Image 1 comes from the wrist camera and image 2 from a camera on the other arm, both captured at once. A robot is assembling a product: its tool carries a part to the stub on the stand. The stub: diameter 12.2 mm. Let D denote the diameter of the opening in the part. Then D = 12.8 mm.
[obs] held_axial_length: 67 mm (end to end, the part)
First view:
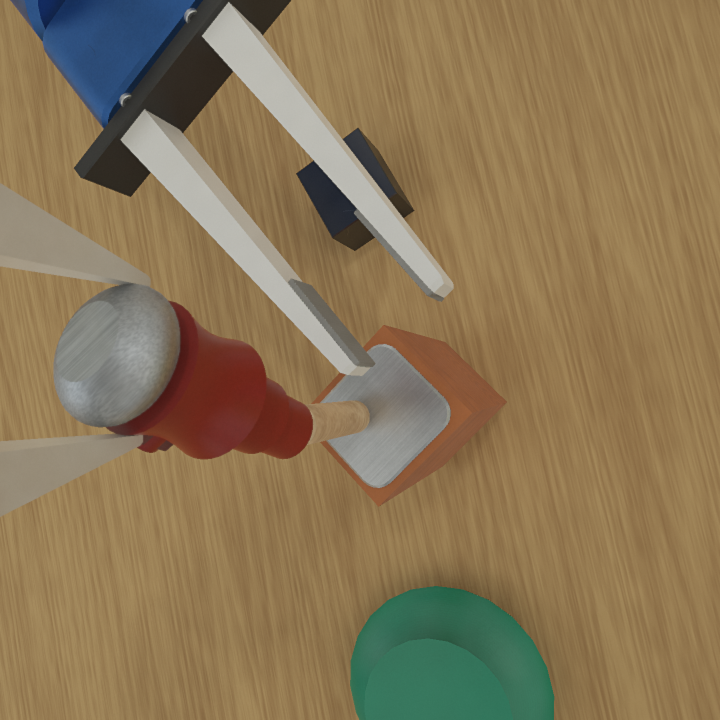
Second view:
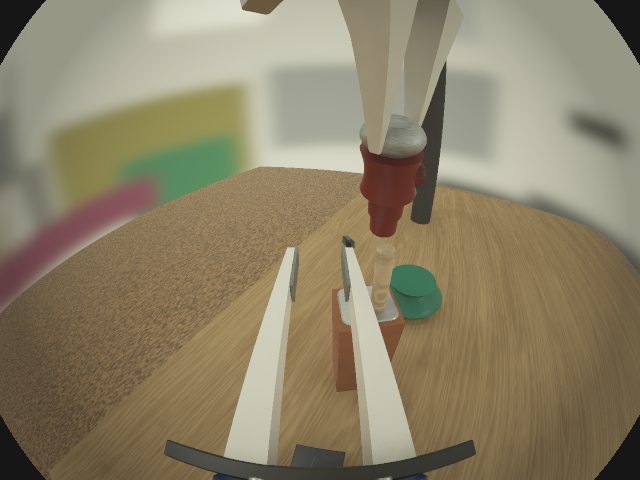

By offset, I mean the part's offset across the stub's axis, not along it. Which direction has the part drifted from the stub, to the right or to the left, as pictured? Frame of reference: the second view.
It has drifted to the left.
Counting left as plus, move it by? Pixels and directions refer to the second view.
-3.6 mm
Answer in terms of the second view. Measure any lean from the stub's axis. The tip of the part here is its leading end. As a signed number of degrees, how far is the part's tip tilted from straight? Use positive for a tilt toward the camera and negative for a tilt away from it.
-21°
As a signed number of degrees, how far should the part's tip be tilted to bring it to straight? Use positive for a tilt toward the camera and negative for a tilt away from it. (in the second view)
+21°
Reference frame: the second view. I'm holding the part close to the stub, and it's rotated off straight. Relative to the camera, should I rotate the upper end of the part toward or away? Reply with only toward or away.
away
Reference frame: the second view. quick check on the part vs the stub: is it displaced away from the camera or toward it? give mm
away from the camera, 1.5 mm
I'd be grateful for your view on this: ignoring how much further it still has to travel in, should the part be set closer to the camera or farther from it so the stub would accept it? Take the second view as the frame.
closer
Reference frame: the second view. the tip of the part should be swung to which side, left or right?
right
